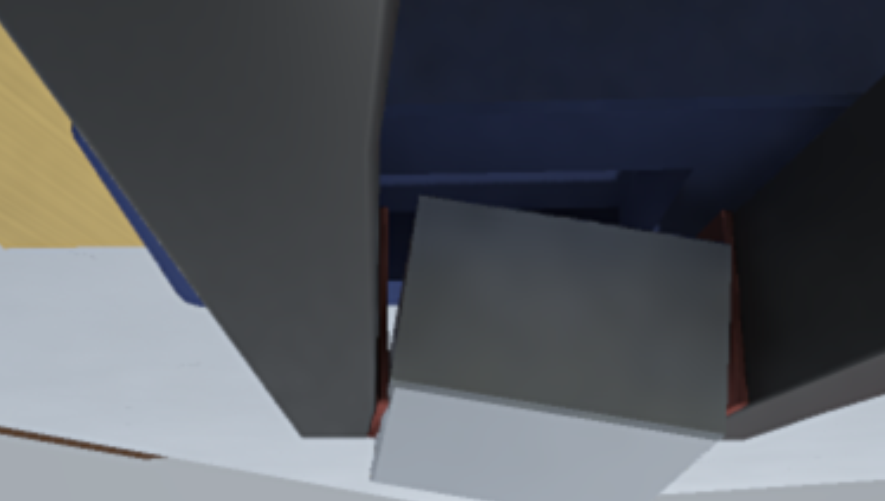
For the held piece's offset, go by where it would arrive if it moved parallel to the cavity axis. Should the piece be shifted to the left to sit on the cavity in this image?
Yes
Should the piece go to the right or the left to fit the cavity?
It should go to the left.
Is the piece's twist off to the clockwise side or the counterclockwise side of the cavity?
clockwise
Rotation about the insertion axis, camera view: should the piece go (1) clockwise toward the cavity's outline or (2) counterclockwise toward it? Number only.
2
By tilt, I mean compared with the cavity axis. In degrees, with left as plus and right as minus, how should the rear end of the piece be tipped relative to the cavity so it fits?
-7°
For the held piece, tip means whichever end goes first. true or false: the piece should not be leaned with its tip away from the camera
true
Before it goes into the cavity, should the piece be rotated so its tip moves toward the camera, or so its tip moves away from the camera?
It should be rotated so its tip moves toward the camera.
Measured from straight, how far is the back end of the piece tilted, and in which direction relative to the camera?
11°, toward the camera
